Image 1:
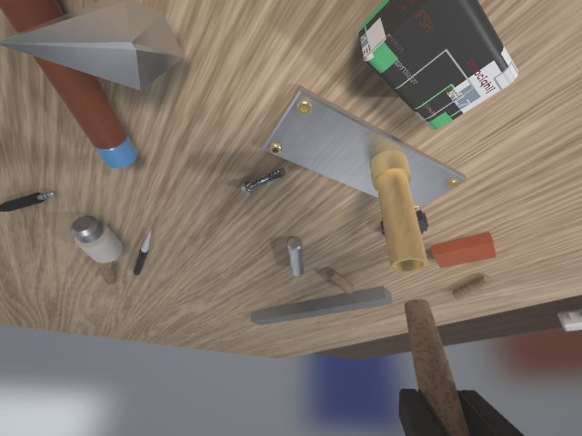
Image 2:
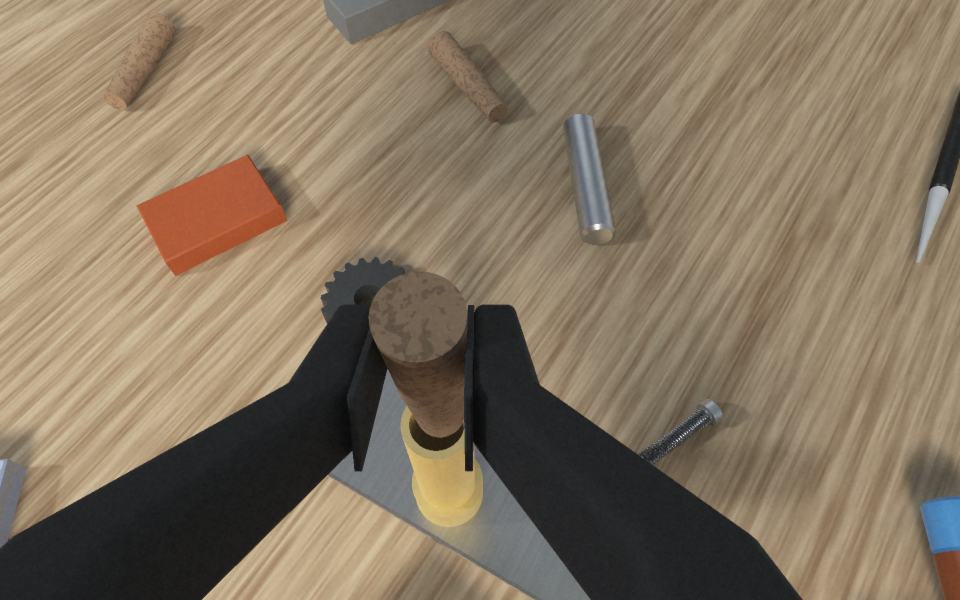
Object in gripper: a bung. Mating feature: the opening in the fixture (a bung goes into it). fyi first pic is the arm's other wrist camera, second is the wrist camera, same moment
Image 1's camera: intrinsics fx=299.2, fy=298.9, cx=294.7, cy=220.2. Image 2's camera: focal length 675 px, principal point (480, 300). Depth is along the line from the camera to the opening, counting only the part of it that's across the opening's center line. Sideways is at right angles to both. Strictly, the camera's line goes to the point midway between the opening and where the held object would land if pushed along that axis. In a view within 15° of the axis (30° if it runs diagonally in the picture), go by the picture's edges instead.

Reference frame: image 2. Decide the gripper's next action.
Tilt the bung's back end 5° farther from the camera, pivoting on its tip. Move the bung 1.0 mm left and 4.4 mm farther from the camera. Then slide it straight in.
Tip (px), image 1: (416, 303)
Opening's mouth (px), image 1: (408, 265)
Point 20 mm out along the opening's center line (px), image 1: (418, 312)
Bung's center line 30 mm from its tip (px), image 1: (438, 394)
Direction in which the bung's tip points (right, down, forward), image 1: [0.02, -0.79, 0.62]
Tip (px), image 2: (440, 413)
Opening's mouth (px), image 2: (436, 423)
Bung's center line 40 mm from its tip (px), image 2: (422, 333)
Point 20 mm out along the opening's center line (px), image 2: (430, 387)
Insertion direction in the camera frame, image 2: [0.00, 0.49, 0.87]
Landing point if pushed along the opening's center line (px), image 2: (445, 443)
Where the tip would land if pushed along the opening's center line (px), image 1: (407, 261)
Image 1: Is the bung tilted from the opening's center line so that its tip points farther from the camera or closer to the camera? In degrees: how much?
Farther, 5°
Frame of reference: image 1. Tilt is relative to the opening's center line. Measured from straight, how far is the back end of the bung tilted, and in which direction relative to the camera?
5°, toward the camera
